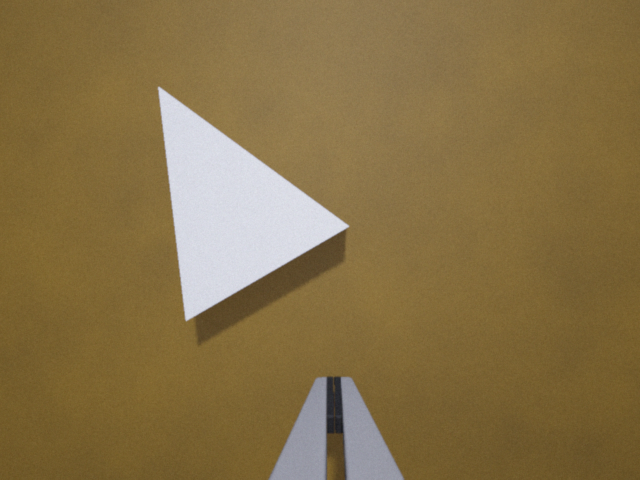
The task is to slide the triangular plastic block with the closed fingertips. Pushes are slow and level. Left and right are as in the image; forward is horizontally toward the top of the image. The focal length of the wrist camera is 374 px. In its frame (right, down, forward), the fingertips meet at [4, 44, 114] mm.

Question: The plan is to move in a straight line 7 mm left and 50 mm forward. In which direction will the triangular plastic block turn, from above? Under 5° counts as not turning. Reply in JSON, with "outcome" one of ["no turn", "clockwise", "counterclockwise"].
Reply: {"outcome": "counterclockwise"}

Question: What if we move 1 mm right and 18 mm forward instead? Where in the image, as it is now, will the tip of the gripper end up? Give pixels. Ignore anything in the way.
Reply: [336, 325]

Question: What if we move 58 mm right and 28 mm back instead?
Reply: [524, 479]
